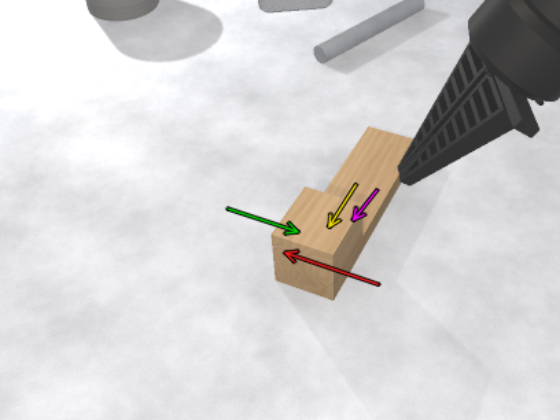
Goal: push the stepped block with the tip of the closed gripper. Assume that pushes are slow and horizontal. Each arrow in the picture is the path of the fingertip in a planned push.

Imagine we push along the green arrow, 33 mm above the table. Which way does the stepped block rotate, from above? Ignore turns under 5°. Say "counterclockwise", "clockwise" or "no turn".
counterclockwise
